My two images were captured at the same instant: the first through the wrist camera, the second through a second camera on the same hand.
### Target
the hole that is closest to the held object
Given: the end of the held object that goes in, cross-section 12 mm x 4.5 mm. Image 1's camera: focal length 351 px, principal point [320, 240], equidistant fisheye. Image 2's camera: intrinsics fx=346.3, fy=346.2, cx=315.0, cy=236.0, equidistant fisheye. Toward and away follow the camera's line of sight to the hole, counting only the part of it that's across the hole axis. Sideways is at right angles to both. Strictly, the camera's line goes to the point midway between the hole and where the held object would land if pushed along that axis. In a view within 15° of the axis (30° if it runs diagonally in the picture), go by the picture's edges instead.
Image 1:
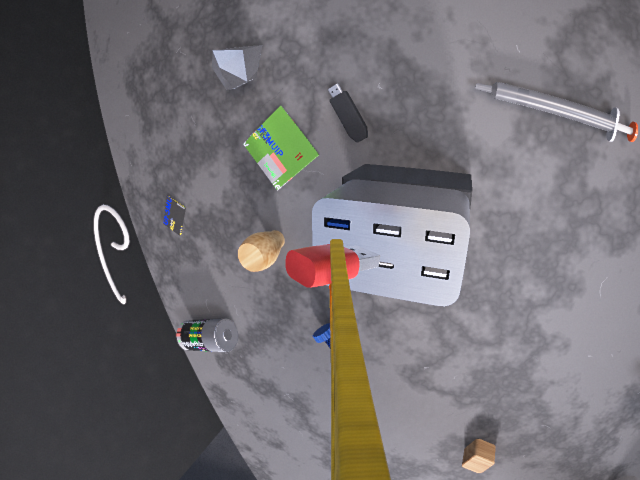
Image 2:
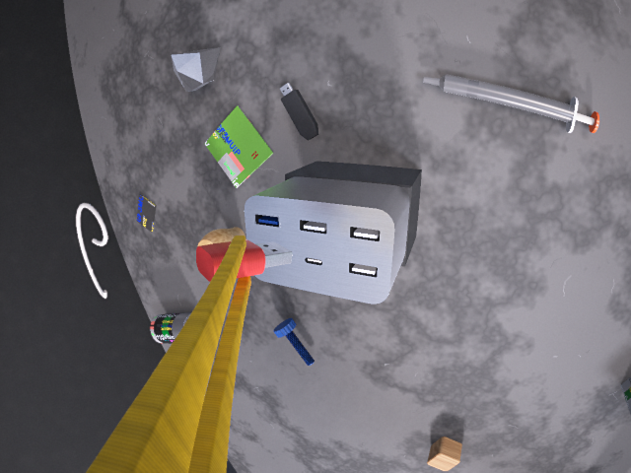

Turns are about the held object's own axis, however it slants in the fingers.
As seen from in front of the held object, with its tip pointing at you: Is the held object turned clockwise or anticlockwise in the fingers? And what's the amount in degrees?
clockwise, 7°

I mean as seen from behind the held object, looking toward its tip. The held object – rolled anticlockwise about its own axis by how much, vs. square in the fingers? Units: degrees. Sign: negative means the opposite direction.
7
